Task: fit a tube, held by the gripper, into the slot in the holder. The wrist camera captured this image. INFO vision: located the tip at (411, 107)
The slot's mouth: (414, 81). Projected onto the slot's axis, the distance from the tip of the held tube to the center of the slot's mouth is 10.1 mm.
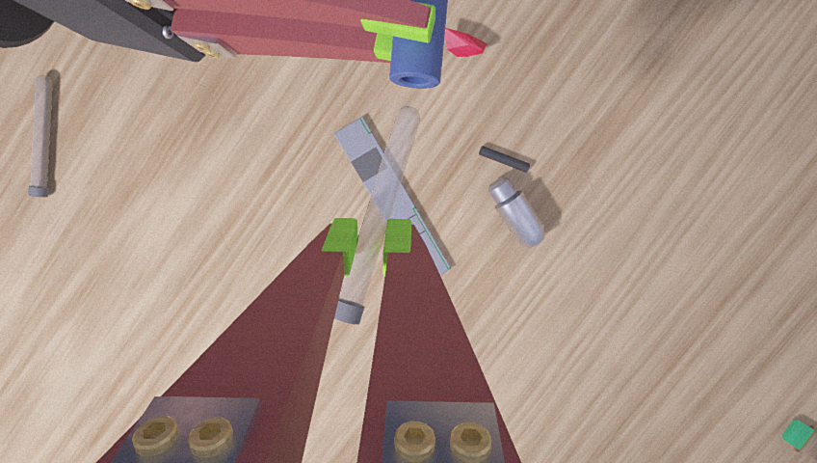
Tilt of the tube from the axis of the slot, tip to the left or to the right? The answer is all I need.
right

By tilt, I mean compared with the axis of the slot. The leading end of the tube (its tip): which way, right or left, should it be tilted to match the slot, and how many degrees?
Left, 12°

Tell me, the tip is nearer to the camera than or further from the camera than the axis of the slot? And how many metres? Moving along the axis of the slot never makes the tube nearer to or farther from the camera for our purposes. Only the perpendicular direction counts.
nearer, 0.0057 m

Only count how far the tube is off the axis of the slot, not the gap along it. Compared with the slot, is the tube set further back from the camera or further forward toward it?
Further forward

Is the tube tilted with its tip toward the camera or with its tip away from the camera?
It's tilted 4° with its tip away from the camera.

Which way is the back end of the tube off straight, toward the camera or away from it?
Toward the camera, by 4°.
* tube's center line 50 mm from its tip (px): (366, 250)
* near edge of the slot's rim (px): (415, 77)
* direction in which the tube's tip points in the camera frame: [0.30, -0.95, 0.05]
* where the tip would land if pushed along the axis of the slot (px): (414, 76)
